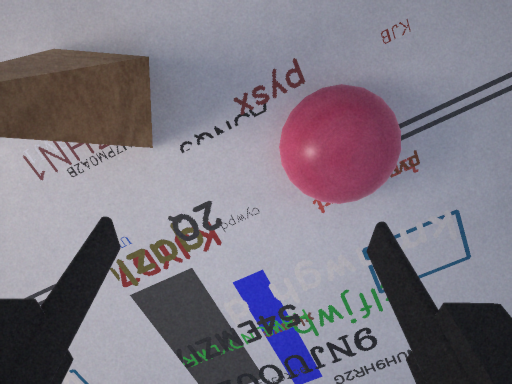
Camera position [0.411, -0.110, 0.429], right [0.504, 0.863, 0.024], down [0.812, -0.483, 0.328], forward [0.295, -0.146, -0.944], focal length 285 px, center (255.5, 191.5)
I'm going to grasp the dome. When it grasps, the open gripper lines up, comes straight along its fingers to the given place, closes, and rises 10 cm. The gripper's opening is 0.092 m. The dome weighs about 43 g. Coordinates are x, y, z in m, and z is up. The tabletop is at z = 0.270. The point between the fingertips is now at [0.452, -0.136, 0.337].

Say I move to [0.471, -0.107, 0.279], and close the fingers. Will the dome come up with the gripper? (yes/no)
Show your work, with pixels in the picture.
Open fingertips: [226, 186] and [390, 189]
Their height above the table: 0.009 m
Way in: clear.
The fingers overlap it by 0.016 m from their tips.
They meet a corner or a slope.
That's too steep for friction to hold.
Answer: no
